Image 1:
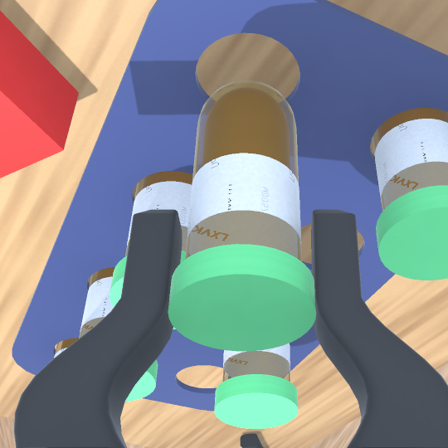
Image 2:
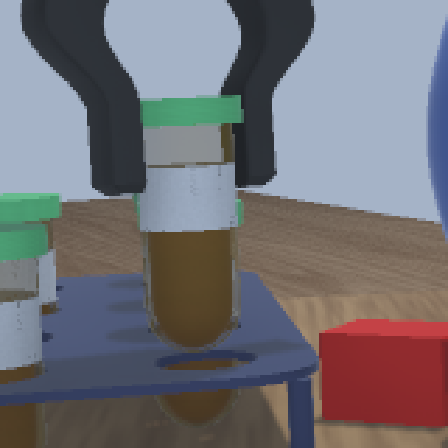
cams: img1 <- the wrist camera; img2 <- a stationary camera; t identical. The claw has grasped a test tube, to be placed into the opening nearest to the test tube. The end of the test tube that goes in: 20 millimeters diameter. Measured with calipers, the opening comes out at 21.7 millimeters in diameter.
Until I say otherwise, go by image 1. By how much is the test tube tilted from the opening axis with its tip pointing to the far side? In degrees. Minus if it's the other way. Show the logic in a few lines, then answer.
Tip at (247, 98)
50 mm back along its center line: (242, 299)
If it were straight, that would be at (242, 296)
The difference has a component of 3.5 px to the far side
At about 3.38 px/mm, that's 3.5 / 3.38 = 1.0 mm
Its back end leans asin(1.0 / 50) = 1° that way, so its tip points to the near side
So: -1
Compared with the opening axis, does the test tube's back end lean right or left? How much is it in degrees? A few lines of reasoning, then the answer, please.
Tip at (247, 98)
50 mm back along its center line: (242, 299)
If it were straight, that would be at (242, 296)
The difference has a component of 0.1 px right
At about 6.07 px/mm, that's 0.1 / 6.07 = 0.0 mm
Its back end leans asin(0.0 / 50) = 0° that way
So: 0°
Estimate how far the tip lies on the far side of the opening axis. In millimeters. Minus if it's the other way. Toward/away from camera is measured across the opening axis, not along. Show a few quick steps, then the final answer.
Image 1: tip at (247, 98), opening at (247, 77)
Image 2: tip at (195, 351), opening at (206, 359)
Let g be the gap along the axis, d the offset away from image 1's camera, and s the offset to the right in image 1
s ≈ 0.1 mm
In image 1 it looks 4.3 mm out along the axis: 0.62 g + 0.79 d = 4.3
In image 2 it looks 2.0 mm out along the axis: 0.98 g + 0.16 d - 0.08 s = 2.0
Solving: g = 1.3 mm, d = 4.4 mm
So: +4.4
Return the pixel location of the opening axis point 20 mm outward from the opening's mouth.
(246, 144)
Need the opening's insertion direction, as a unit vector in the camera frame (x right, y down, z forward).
[-0.01, -0.77, 0.64]
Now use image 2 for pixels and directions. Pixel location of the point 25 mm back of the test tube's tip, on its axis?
(189, 232)
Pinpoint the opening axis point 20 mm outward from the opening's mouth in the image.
(202, 264)
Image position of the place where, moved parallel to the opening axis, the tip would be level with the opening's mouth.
(195, 357)
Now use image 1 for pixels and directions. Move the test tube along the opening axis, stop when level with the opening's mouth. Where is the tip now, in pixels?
(247, 94)
